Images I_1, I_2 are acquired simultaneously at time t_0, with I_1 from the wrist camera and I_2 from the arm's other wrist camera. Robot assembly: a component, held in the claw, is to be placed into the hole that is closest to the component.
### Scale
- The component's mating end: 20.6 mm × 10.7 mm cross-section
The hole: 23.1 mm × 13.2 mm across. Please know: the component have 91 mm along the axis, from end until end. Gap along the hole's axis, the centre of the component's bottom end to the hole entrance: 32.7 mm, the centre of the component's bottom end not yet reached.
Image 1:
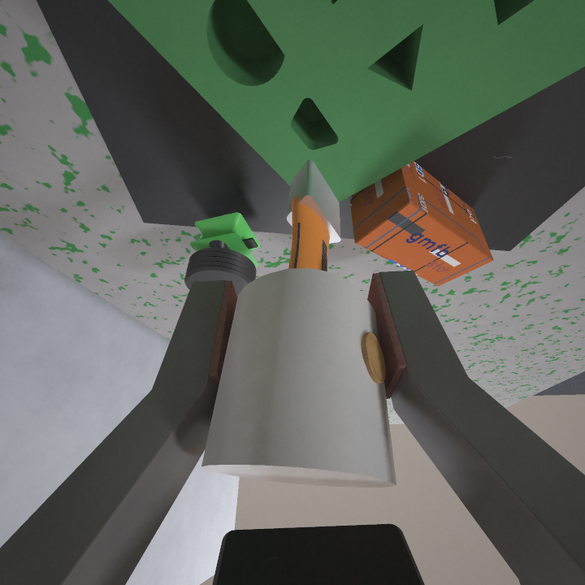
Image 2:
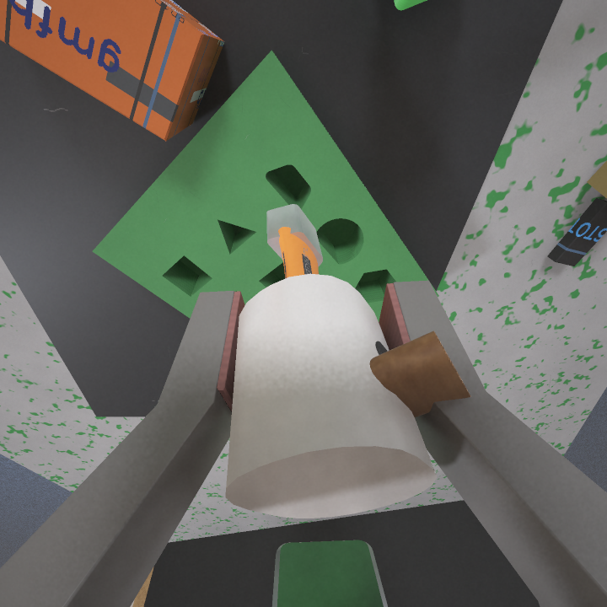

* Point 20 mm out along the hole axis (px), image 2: (292, 201)
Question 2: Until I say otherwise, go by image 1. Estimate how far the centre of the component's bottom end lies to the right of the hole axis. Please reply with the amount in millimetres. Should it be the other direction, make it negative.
0
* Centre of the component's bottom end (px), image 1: (313, 178)
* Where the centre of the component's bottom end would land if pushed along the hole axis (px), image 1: (312, 126)
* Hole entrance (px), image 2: (291, 186)
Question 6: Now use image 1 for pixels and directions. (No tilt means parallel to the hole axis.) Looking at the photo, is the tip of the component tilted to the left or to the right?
To the right.
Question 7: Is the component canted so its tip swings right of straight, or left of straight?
Right
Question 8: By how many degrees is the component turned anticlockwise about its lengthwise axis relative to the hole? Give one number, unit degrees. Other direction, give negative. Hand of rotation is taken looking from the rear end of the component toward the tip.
-5
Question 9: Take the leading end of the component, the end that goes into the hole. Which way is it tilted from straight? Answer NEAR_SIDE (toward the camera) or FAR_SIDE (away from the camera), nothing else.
FAR_SIDE
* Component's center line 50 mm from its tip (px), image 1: (308, 290)
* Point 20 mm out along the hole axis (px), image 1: (313, 158)
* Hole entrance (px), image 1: (312, 129)
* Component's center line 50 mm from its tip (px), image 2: (307, 309)
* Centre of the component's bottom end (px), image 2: (293, 216)
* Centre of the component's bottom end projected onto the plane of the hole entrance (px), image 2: (291, 188)
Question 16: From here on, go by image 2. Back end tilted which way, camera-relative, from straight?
Away from the camera.
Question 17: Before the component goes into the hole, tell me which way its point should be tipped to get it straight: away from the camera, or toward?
Away
